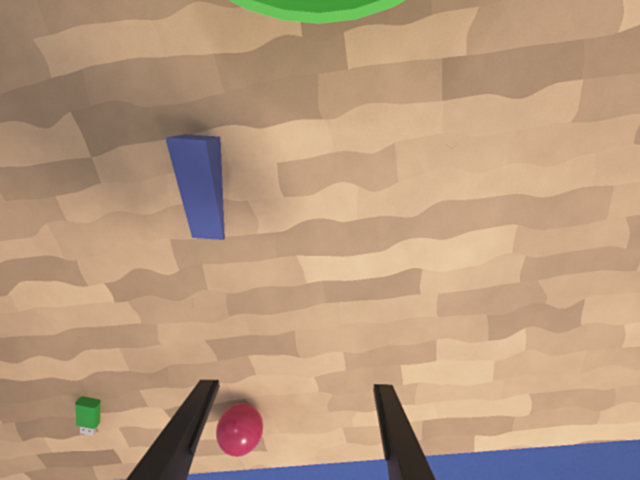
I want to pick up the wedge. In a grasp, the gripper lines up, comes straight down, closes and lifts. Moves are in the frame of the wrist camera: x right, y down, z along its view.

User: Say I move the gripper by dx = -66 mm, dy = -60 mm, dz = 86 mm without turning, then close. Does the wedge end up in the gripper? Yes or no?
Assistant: No
